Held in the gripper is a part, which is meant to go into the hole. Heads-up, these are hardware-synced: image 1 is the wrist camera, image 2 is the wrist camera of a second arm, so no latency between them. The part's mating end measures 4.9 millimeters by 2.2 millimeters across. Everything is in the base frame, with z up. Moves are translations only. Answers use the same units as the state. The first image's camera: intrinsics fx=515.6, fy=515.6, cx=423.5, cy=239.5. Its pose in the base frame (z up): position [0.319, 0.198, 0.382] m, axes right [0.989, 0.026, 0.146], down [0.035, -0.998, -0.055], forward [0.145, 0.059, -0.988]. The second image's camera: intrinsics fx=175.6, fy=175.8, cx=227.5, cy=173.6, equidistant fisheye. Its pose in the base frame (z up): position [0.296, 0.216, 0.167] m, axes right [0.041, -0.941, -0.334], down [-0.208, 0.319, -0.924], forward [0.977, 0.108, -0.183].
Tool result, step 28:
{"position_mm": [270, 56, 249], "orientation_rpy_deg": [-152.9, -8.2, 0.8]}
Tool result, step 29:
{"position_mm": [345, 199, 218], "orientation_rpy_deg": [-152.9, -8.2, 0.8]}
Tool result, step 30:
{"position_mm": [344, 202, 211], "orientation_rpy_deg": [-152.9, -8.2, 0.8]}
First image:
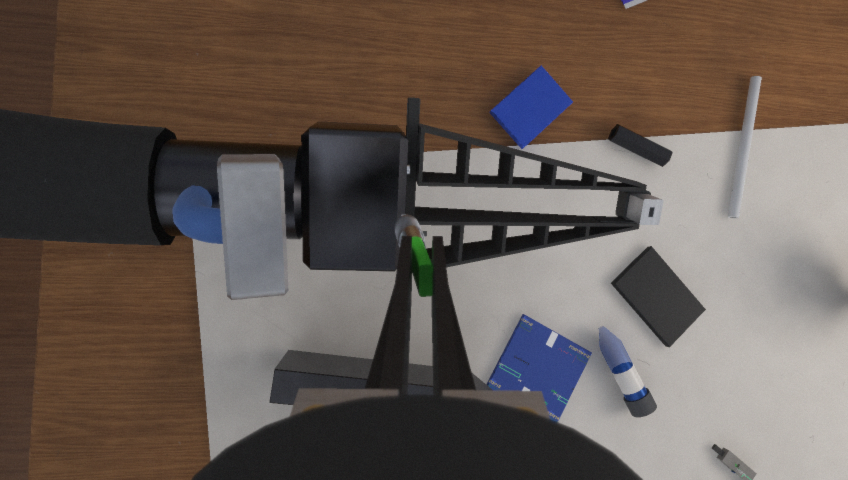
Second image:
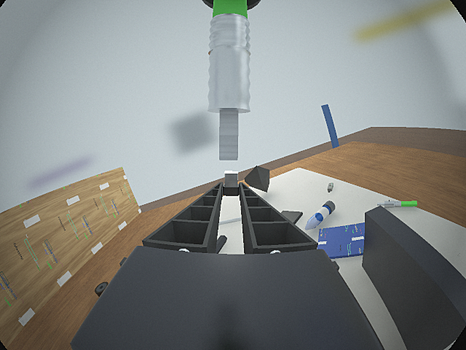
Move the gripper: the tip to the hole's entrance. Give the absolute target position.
[477, 214, 183]

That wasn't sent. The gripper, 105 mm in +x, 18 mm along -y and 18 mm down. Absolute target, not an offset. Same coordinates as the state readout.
[449, 184, 193]
